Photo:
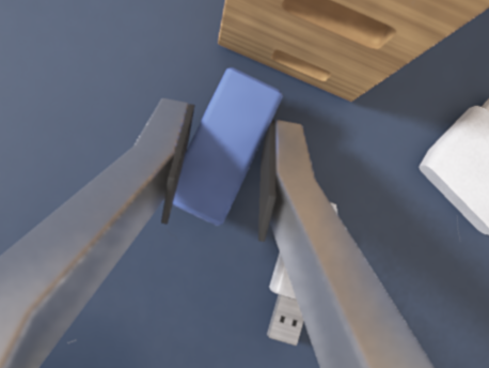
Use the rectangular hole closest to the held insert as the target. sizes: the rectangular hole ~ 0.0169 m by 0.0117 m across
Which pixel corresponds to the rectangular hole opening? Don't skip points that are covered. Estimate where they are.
(300, 65)
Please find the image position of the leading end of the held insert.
(254, 83)
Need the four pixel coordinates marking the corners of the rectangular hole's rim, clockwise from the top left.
(275, 48), (333, 73), (324, 82), (270, 58)
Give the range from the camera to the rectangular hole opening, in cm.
18.0 cm
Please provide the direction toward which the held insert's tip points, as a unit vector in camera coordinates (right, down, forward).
[0.42, -0.89, 0.19]
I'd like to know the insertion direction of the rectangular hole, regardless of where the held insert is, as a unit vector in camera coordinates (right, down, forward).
[0.38, -0.91, 0.16]
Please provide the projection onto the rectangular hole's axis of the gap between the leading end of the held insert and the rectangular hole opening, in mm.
9.9
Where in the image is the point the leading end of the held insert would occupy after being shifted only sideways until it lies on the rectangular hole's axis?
(287, 97)
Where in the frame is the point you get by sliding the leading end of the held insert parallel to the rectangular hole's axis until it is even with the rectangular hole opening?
(268, 51)
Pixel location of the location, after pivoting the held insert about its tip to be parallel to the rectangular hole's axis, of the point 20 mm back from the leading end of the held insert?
(226, 150)
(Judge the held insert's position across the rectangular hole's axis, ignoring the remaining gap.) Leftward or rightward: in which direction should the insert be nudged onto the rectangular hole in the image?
Rightward
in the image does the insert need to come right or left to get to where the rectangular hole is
right
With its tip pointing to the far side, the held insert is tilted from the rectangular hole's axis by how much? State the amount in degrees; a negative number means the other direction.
1.8
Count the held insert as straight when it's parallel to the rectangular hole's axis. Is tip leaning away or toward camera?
away
